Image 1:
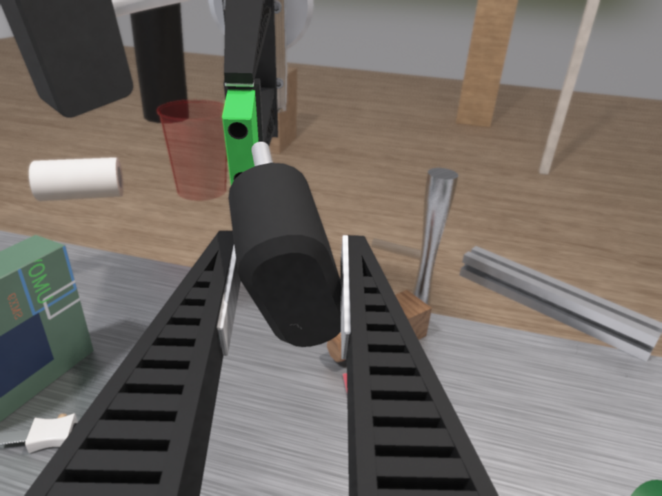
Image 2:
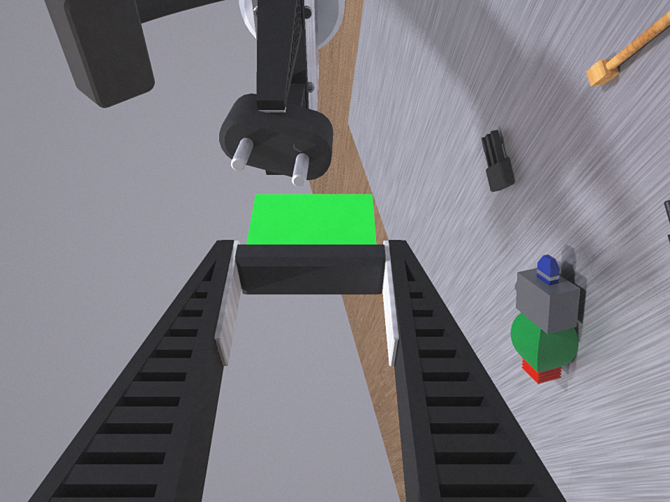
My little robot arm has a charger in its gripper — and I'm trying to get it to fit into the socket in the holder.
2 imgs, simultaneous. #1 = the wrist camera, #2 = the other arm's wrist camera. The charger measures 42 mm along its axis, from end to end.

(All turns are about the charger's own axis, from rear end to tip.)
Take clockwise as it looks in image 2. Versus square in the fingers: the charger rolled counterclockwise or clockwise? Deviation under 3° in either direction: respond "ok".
Clockwise

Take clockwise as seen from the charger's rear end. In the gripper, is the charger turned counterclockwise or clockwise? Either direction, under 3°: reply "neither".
Counterclockwise
